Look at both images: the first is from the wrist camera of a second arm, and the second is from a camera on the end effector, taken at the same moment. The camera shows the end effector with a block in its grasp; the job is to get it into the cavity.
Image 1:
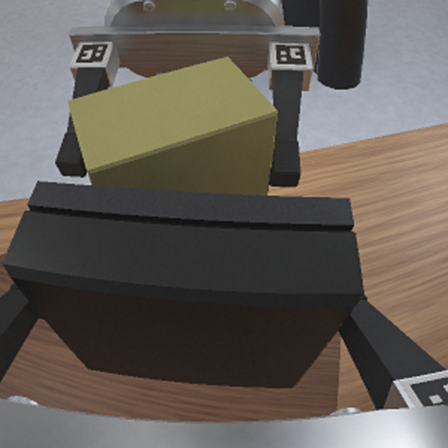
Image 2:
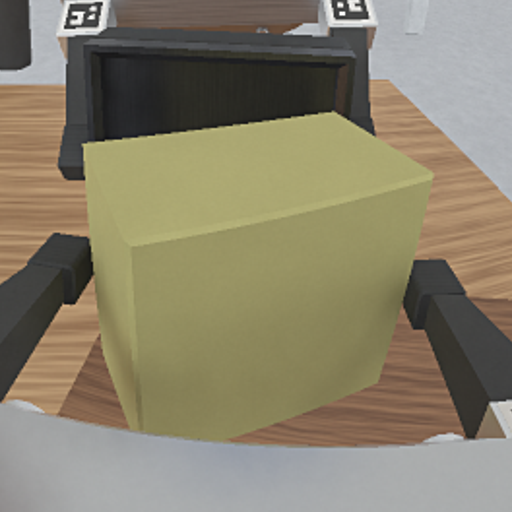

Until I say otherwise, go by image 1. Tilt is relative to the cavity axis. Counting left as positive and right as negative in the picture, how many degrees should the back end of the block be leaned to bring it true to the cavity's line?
-28°
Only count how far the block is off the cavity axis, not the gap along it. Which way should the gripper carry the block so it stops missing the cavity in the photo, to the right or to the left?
It should carry it to the right.
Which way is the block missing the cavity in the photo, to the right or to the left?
It's missing it to the left.
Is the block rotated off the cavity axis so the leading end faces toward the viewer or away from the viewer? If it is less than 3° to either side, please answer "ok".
toward
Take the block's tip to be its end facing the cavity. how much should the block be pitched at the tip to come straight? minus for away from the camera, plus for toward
-4°
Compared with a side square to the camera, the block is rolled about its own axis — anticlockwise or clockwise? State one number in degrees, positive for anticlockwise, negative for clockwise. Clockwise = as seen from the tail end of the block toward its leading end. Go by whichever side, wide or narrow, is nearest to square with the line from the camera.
14
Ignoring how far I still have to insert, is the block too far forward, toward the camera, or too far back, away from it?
It's too far back.
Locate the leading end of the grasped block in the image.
[193, 205]
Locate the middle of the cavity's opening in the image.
[193, 271]
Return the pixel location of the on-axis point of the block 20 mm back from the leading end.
[172, 164]
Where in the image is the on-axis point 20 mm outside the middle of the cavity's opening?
[200, 213]
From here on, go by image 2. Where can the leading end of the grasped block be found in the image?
[214, 239]
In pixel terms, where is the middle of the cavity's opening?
[213, 175]
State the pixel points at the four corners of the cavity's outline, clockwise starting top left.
[97, 59], [339, 71], [316, 272], [110, 256]
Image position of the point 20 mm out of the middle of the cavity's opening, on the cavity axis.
[205, 214]
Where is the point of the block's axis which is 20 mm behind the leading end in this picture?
[252, 291]
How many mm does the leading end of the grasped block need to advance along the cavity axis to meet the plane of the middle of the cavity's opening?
25.2 mm
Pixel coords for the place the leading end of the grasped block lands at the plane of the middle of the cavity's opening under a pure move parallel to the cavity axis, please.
[223, 186]
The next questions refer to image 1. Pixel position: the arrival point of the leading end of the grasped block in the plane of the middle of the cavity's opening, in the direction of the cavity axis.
[184, 276]
